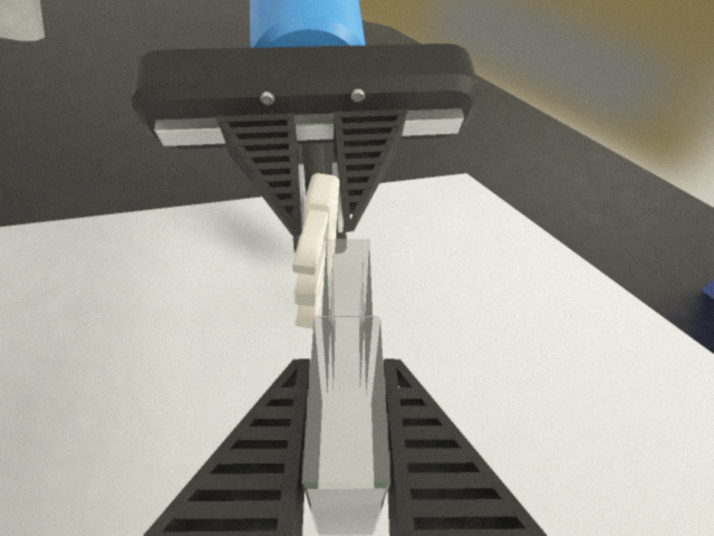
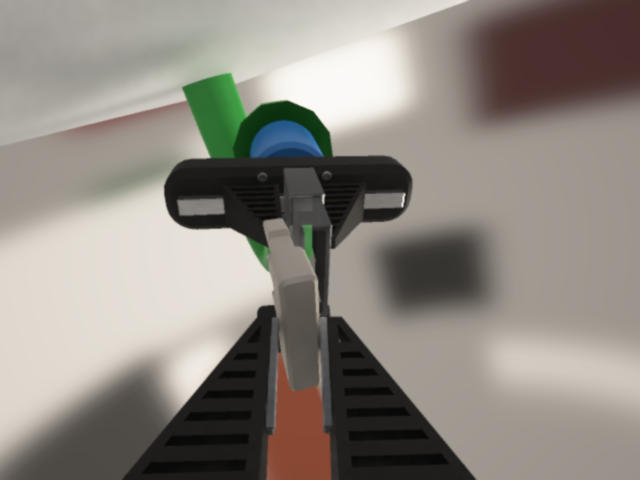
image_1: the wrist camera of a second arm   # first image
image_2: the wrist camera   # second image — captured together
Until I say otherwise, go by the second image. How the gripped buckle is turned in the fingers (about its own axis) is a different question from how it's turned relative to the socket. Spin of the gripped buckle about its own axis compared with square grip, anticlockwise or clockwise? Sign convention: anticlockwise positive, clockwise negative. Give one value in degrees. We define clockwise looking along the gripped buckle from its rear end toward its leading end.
4
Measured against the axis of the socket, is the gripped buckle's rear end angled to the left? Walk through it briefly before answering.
Leading end at [277, 260]
30 mm back along its center line: [295, 317]
If it were straight, that would be at [283, 318]
The difference has a component of 12.7 px to the right
At about 3.64 px/mm, that's 12.7 / 3.64 = 3.5 mm
Its rear end leans asin(3.5 / 30) = 7° that way, so its leading end points to the left
So: No
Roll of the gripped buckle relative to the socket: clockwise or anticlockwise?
Anticlockwise
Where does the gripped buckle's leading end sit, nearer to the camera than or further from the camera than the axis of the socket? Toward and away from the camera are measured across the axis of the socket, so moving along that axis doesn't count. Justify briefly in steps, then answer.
The second image: leading end at [277, 260], socket at [314, 275]
The first image: leading end at [304, 299], socket at [347, 287]
Let g be the gap along the axis, d the offset away from the second image's camera, and s the offset to the right in the second image
s ≈ -12.1 mm
In the second image it looks -8.0 mm out along the axis: 0.58 g + 0.81 d + 0.06 s = -8.0
In the first image it looks -3.9 mm out along the axis: 0.78 g + 0.62 d - 0.09 s = -3.9
Solving: g = 1.7 mm, d = -10.2 mm
So: Nearer
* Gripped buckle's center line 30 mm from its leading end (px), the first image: [320, 233]
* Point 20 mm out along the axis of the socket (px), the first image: [347, 239]
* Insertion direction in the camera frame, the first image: [0.01, 0.75, -0.67]
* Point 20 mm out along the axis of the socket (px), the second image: [323, 310]
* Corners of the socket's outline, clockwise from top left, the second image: [304, 231], [326, 230], [323, 313], [303, 314]
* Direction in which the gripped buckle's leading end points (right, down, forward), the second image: [-0.27, -0.48, 0.83]
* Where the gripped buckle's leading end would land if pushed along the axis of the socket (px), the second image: [277, 257]
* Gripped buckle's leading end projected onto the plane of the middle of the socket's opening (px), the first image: [303, 304]
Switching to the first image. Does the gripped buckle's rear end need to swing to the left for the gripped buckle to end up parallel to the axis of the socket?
Yes
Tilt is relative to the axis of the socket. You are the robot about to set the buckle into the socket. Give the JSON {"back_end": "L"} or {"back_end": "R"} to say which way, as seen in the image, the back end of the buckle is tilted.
{"back_end": "R"}
